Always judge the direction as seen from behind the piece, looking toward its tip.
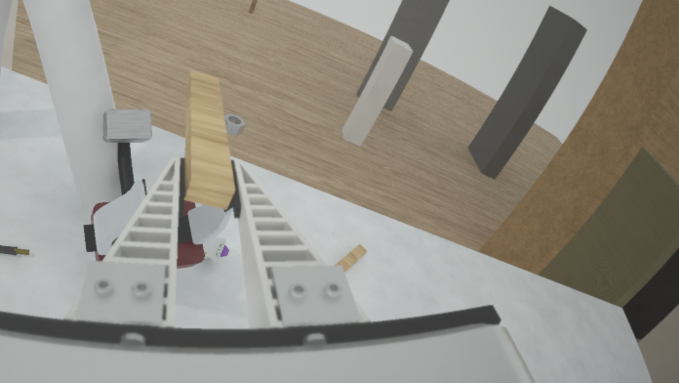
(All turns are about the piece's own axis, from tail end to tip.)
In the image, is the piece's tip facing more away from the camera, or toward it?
Away
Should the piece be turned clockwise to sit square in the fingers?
No
